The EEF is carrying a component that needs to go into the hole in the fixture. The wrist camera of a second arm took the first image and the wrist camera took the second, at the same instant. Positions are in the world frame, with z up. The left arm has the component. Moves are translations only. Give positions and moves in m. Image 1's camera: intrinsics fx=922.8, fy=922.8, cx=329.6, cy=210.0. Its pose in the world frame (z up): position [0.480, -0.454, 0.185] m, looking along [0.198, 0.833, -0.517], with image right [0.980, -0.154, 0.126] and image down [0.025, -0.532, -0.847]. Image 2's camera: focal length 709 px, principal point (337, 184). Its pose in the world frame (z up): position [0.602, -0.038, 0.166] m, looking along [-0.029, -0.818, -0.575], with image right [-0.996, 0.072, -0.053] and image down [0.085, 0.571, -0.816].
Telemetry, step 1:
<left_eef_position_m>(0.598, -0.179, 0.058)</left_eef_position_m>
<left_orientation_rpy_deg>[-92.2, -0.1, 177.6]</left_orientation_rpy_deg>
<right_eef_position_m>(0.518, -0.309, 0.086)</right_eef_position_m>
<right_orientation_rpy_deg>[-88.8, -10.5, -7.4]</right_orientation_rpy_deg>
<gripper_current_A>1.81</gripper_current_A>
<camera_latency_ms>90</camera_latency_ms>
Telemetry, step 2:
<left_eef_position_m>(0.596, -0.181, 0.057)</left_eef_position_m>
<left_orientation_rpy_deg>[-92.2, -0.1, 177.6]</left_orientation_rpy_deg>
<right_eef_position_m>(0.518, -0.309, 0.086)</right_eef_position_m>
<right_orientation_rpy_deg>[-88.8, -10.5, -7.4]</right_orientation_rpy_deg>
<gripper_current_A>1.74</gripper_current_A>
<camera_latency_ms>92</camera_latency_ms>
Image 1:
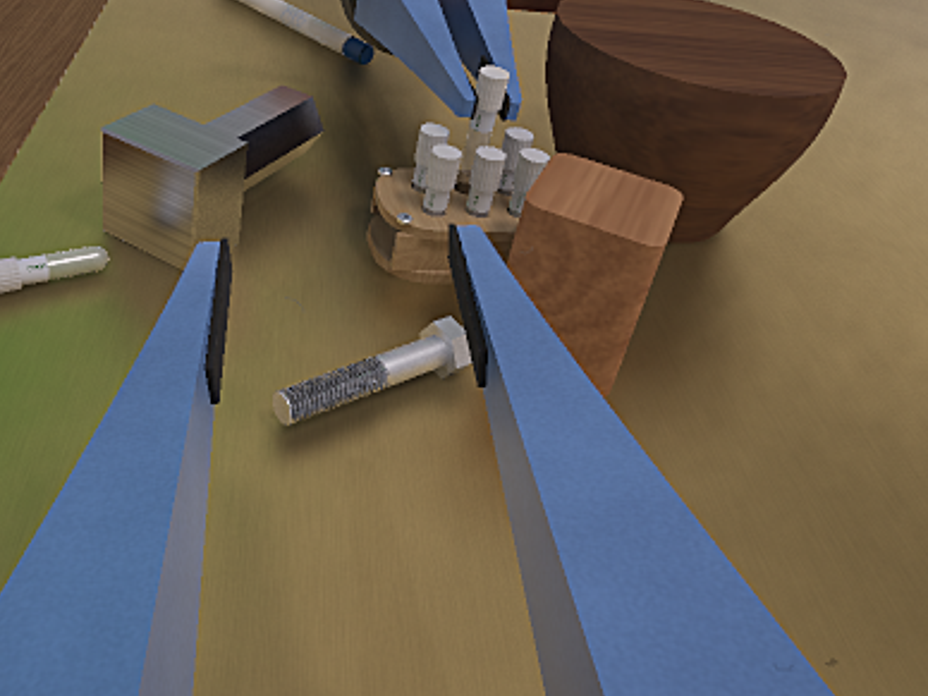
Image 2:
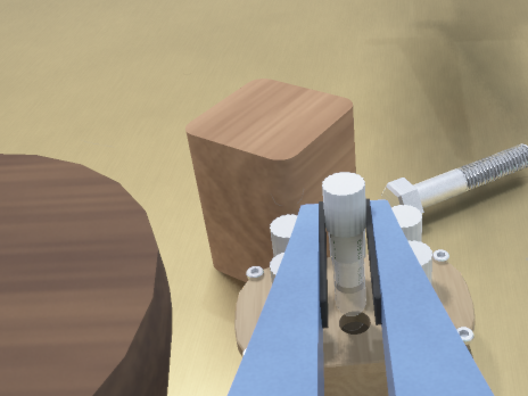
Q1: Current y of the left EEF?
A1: -0.181

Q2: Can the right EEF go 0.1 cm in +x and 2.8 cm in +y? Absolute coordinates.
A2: (0.519, -0.281, 0.086)
